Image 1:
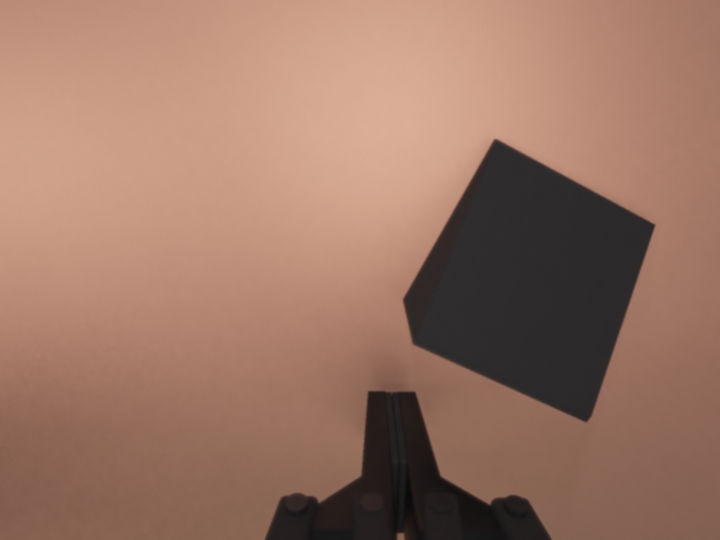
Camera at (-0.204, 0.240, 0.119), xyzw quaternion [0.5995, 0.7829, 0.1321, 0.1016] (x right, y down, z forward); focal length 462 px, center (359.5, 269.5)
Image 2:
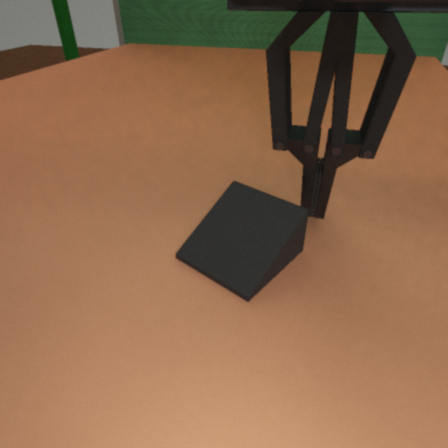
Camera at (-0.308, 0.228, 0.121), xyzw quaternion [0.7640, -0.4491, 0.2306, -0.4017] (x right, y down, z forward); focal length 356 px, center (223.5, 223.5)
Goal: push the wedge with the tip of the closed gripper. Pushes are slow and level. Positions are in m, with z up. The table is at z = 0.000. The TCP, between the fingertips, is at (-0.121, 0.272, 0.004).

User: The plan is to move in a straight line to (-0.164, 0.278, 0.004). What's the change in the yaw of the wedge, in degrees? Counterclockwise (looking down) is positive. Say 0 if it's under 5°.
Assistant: -27

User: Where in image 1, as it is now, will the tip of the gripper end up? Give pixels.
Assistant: (458, 299)

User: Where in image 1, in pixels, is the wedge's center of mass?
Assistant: (520, 294)

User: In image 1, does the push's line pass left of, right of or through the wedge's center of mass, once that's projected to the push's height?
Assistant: Left of it
